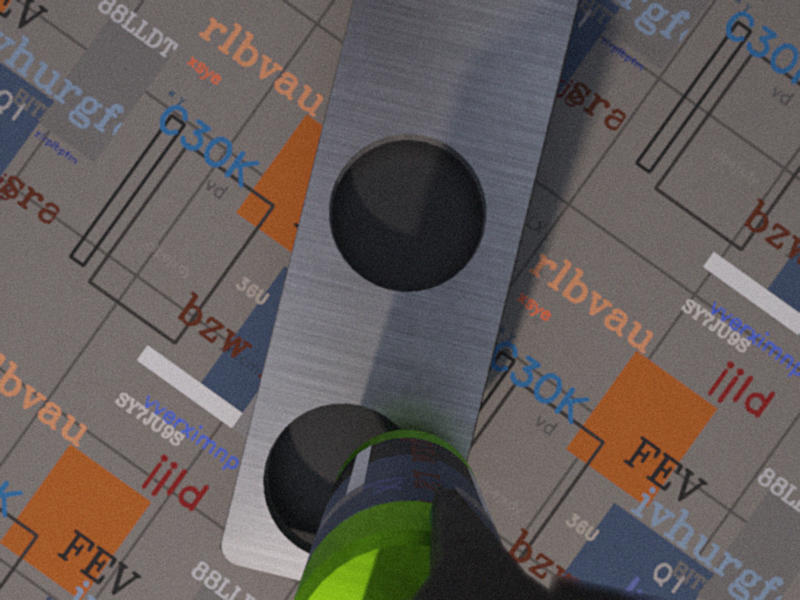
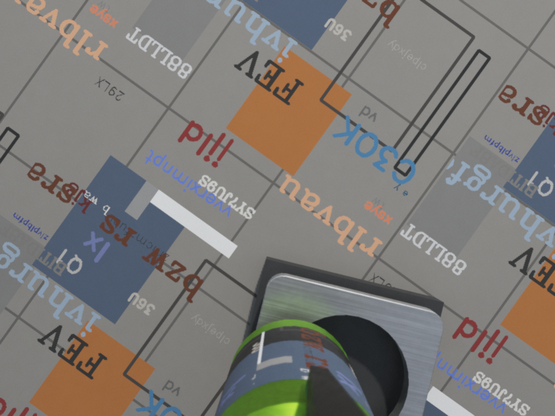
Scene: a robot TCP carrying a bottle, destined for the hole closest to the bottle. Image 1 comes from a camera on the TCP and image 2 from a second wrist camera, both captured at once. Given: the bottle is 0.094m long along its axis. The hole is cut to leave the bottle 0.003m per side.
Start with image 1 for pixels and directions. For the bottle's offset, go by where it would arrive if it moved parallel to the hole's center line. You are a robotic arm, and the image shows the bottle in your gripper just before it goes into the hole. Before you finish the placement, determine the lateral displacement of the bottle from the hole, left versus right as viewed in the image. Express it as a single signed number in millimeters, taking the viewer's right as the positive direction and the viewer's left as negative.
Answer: +21.9 mm
